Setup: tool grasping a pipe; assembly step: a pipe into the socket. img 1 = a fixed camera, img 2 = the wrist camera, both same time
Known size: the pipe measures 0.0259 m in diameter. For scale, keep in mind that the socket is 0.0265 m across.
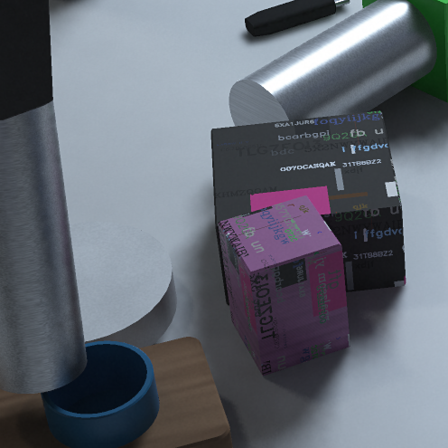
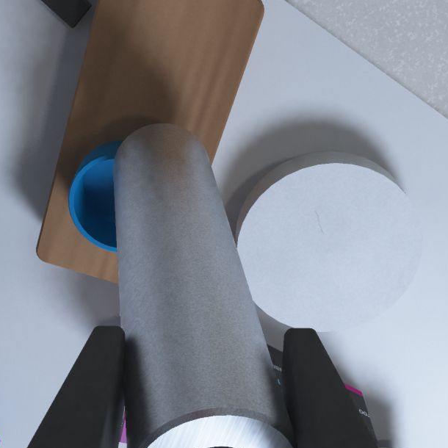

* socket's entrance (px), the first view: x=96, y=378
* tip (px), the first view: x=37, y=366
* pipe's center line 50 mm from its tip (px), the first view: x=12, y=196
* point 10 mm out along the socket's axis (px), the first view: x=90, y=349
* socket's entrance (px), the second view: x=121, y=204
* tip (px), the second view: x=161, y=169
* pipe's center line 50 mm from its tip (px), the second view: x=179, y=268
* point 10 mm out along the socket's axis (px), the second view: x=117, y=218
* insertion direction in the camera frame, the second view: [0.02, -0.45, 0.89]
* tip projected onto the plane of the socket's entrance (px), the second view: x=162, y=166
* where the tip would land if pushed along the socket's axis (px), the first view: x=39, y=372
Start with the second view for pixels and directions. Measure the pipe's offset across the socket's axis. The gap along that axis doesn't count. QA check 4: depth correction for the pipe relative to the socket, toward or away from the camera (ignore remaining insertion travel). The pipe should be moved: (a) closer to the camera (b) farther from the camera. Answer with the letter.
b
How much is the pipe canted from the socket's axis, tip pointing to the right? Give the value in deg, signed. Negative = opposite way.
-8.9
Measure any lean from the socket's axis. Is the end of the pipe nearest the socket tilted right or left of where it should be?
left
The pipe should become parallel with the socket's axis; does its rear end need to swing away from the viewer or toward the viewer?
toward
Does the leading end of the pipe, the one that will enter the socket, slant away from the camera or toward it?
toward
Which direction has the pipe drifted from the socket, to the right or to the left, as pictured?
It has drifted to the right.
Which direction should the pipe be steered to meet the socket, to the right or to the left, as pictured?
It should be steered to the left.
